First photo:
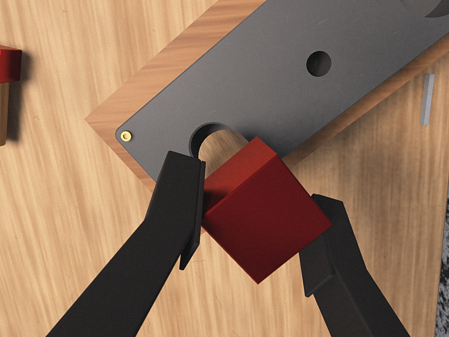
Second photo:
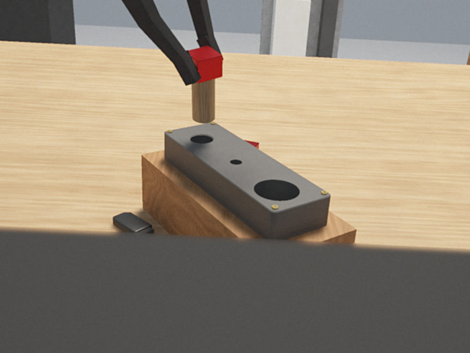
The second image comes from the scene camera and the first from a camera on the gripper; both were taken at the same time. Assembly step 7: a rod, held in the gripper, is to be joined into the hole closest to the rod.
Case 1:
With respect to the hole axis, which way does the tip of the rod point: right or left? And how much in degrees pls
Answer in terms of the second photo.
Right, 2 degrees

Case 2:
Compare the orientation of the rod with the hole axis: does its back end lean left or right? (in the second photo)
Left

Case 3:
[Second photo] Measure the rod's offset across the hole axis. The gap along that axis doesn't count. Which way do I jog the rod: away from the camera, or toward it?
away

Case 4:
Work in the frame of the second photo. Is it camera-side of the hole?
Yes.

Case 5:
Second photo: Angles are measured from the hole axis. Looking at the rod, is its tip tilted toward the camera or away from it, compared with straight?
away
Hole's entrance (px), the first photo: (214,147)
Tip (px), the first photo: (224,155)
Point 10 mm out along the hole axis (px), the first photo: (213,152)
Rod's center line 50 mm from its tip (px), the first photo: (252,199)
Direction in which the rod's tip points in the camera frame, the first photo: [-0.16, -0.29, 0.94]
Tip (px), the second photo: (203,117)
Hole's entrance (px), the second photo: (201,138)
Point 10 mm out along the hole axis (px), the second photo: (201,129)
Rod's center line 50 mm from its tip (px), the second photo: (203,70)
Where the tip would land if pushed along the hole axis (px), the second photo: (203,140)
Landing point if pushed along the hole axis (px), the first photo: (225,142)

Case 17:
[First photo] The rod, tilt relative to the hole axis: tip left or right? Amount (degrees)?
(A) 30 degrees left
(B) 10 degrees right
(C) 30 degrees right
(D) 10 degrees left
D
